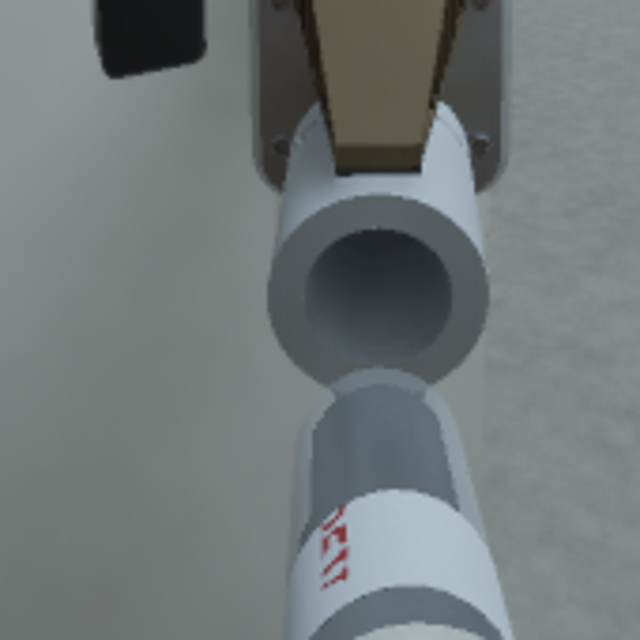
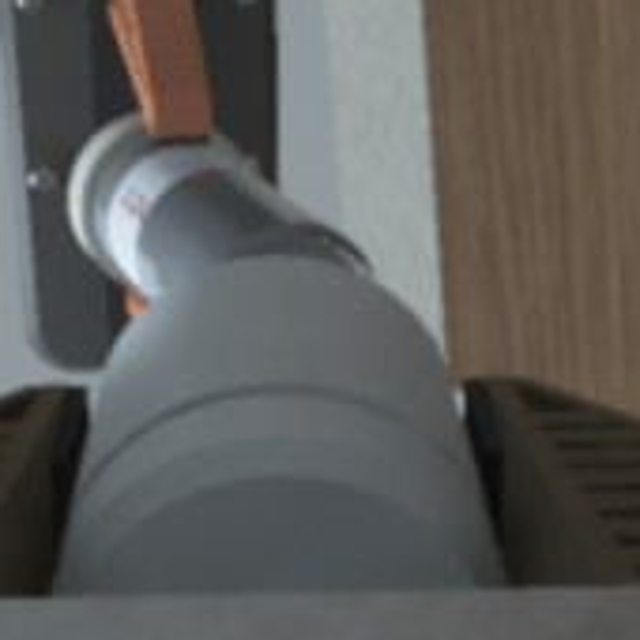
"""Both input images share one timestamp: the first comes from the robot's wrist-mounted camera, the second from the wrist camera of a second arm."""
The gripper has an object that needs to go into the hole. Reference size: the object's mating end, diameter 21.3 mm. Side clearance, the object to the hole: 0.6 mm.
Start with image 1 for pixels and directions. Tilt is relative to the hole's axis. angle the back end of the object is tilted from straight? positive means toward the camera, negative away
+19°
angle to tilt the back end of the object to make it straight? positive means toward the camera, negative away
-19°
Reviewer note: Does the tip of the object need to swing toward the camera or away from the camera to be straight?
The tip needs to swing 19° toward the camera.
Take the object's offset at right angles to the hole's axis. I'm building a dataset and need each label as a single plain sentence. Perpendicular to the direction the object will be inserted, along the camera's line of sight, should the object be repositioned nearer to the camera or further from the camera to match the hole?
It should be repositioned nearer to the camera.
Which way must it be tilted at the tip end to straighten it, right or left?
right
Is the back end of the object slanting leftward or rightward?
It slants rightward.
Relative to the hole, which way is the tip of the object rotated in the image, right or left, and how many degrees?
Left, 3 degrees
